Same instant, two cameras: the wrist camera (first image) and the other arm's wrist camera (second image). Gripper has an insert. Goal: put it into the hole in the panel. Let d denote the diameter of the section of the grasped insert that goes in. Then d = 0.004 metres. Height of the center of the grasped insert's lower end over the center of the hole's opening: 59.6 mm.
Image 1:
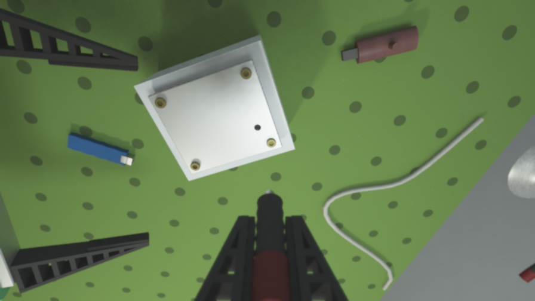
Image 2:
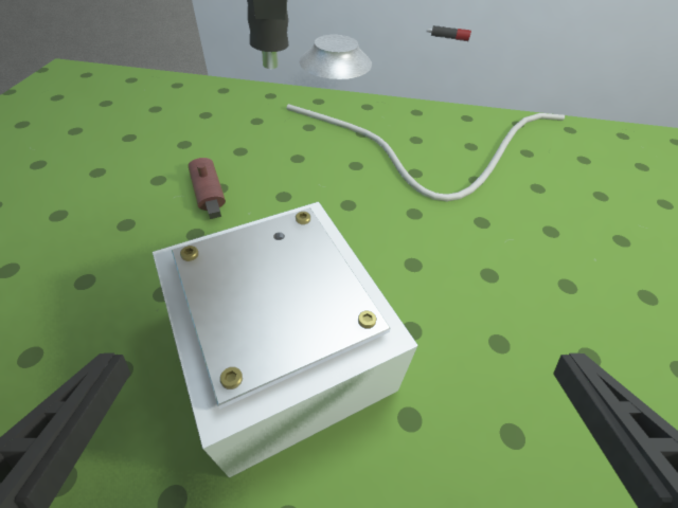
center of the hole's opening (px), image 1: (257, 127)
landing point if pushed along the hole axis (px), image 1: (266, 131)
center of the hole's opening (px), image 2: (279, 236)
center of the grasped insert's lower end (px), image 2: (270, 65)
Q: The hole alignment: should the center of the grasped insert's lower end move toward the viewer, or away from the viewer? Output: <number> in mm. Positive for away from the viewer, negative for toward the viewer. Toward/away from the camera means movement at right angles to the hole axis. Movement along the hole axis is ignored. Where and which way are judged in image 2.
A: -5.1
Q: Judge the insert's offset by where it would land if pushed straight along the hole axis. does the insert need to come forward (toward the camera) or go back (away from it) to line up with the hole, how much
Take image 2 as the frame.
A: forward, 5.1 mm
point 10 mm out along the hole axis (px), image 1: (257, 134)
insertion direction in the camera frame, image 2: [-0.04, 0.64, 0.76]
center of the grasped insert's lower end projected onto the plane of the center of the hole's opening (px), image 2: (285, 226)
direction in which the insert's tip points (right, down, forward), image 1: [0.00, -0.51, 0.86]
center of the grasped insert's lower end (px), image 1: (269, 193)
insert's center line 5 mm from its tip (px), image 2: (269, 45)
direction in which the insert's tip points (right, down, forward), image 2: [-0.09, 0.63, 0.78]
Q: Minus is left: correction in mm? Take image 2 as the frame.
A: -2.7 mm
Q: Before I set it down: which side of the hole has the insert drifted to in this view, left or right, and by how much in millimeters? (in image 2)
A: Right, 2.7 millimeters
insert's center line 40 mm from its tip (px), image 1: (270, 294)
